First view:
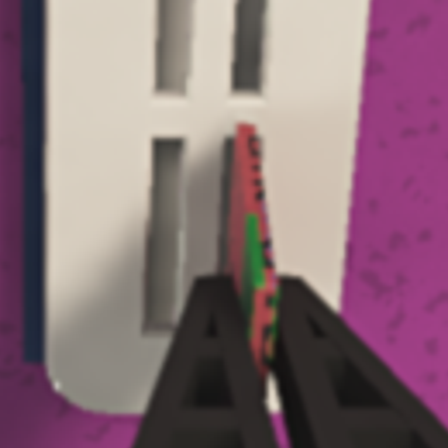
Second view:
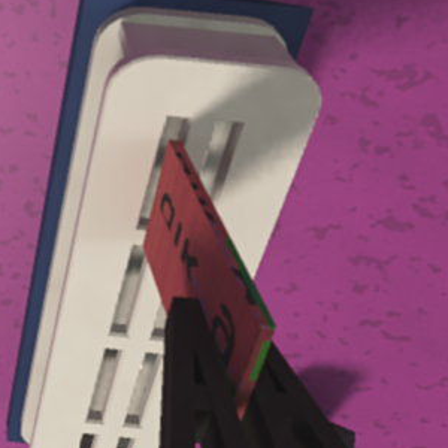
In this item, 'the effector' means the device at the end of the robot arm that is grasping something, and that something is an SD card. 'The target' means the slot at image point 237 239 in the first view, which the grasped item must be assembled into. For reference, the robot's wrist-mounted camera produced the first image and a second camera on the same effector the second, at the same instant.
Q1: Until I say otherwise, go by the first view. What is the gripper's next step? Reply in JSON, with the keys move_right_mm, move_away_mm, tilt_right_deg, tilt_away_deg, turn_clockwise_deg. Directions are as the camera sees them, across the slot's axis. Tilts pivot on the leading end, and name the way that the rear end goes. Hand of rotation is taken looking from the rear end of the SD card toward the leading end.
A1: {"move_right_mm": -0.9, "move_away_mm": 3.3, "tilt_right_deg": 5, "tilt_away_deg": -1, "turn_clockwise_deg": 0}
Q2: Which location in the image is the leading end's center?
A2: [239, 216]
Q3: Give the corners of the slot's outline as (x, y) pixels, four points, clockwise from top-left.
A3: [227, 139], [259, 139], [246, 333], [216, 333]
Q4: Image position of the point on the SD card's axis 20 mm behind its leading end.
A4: [249, 318]
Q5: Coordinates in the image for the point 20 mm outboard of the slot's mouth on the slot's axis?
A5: [263, 336]
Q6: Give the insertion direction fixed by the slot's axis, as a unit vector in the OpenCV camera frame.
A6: [0.00, -0.39, 0.92]
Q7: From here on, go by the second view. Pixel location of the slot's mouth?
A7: [162, 176]
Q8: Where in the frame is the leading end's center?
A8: [160, 194]
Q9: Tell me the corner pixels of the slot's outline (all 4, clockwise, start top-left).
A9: [167, 117], [189, 119], [158, 229], [138, 227]
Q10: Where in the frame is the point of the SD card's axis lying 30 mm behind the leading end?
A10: [236, 377]
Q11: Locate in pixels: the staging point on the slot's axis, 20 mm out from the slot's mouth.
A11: [196, 285]
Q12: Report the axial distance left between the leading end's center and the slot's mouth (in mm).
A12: 0.7 mm
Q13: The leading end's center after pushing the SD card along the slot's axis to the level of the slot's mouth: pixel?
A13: [159, 191]
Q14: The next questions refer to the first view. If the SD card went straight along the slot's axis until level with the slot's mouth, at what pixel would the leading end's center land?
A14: [238, 213]
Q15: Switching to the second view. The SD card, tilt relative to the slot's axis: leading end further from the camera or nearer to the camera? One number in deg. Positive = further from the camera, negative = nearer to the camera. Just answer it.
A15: 0
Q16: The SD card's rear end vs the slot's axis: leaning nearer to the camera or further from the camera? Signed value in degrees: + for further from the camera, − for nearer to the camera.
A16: 0
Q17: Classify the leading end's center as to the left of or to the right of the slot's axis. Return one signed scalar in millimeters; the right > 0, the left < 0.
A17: -1.3
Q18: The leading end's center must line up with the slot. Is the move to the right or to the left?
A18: Right
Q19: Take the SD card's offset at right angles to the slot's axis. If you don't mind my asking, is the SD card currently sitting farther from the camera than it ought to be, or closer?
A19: farther
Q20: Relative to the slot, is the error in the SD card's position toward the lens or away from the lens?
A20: Away from the lens
